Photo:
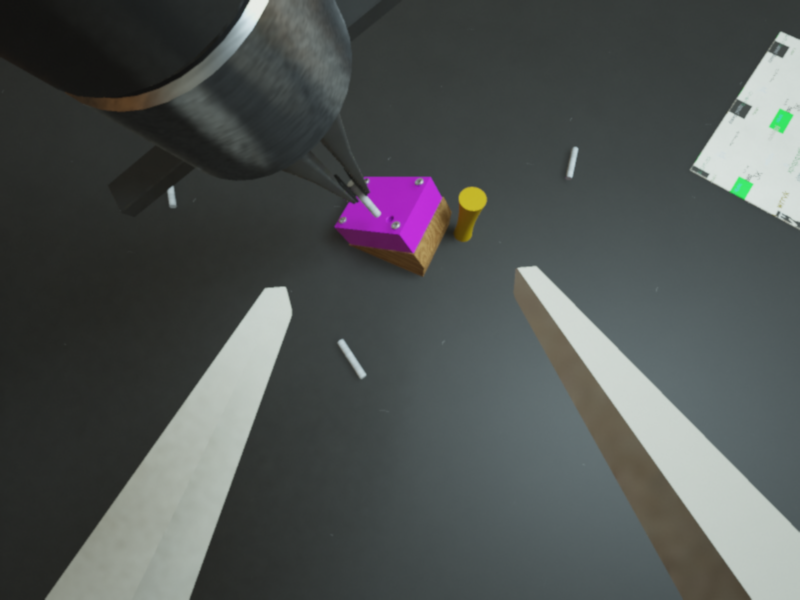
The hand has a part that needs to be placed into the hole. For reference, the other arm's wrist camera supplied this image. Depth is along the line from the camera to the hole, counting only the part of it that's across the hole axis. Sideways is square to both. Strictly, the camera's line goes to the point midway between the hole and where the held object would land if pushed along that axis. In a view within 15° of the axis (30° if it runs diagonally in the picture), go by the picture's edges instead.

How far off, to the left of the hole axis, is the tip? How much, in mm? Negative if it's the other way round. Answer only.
4.6
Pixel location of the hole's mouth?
[389, 219]
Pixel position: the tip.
[377, 214]
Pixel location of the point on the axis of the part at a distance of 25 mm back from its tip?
[354, 188]
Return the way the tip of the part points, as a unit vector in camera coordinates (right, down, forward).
[0.47, 0.43, 0.77]
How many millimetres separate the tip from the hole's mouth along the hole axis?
10.2 mm
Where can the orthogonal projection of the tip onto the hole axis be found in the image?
[382, 208]
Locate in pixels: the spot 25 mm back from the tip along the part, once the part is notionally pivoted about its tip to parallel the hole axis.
[355, 186]
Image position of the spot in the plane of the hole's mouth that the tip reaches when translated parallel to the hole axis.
[385, 224]
